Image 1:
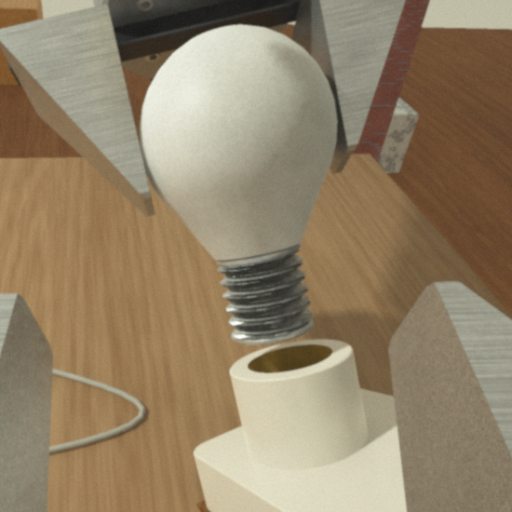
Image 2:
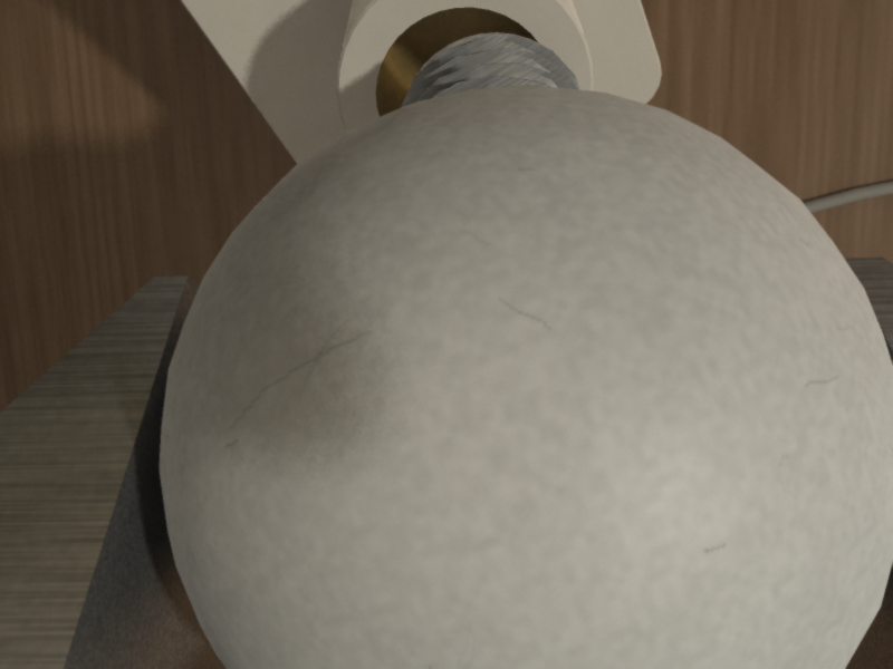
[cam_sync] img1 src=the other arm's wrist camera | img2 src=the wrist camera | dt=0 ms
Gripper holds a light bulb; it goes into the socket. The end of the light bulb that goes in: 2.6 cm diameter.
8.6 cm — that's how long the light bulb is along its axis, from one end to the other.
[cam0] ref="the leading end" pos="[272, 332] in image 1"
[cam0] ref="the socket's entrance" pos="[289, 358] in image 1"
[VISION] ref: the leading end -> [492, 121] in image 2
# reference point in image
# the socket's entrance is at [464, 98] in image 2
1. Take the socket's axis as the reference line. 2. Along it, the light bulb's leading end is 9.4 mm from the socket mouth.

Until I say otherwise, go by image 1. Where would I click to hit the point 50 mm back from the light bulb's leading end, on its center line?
[241, 167]

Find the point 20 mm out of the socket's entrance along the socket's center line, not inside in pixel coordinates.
[276, 296]

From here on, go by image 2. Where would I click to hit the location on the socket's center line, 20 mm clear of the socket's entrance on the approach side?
[469, 167]

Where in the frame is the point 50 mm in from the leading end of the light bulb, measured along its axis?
[511, 366]

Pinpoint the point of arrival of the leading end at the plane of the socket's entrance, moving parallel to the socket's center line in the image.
[488, 91]

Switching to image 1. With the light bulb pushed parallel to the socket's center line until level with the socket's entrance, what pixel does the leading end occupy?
[278, 361]

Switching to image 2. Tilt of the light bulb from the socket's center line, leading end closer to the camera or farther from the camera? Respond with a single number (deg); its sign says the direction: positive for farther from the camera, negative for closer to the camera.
2

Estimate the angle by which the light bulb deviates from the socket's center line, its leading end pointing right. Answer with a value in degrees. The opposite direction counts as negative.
1

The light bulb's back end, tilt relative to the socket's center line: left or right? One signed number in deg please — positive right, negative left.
-1

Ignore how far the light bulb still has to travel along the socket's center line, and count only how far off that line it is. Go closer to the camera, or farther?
Farther.

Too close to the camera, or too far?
Too close.
